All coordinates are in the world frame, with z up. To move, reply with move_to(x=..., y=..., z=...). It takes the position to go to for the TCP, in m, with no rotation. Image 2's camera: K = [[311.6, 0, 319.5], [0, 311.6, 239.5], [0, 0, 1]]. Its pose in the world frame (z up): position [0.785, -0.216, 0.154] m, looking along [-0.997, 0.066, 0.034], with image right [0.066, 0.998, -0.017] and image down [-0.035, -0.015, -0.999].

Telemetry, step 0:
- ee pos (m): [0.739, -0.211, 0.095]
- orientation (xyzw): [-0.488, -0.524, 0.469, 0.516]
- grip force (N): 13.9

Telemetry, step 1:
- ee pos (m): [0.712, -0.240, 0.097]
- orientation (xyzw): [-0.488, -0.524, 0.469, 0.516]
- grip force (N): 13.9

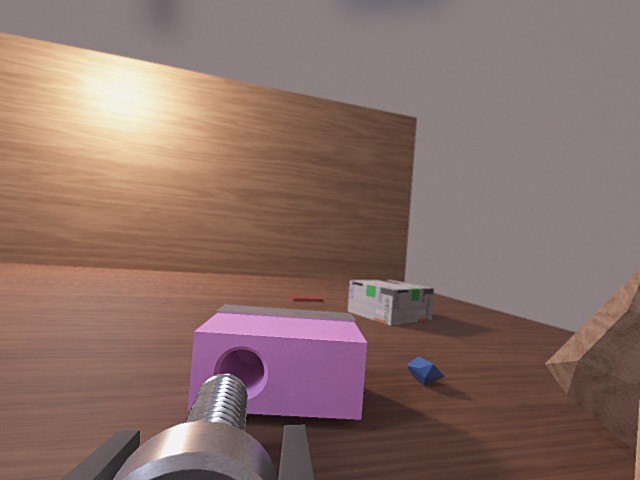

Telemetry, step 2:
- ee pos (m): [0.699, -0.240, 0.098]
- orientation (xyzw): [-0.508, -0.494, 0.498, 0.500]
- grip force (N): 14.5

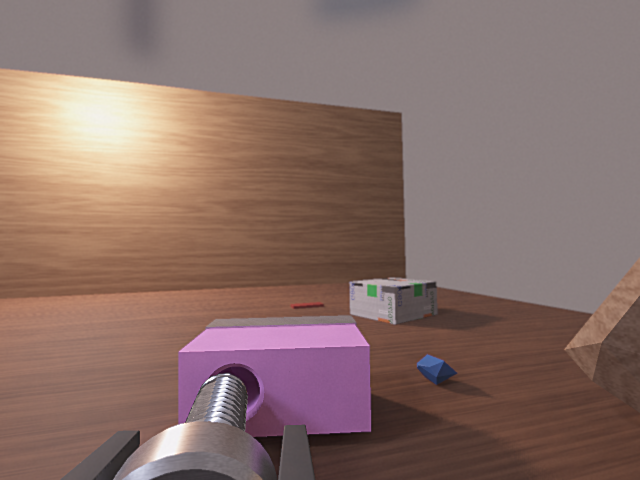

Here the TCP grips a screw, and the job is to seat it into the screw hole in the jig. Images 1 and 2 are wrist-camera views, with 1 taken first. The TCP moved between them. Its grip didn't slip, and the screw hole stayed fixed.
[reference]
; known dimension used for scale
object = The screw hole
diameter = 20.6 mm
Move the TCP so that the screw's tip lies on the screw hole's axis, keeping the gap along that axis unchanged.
move_to(x=0.699, y=-0.237, z=0.097)
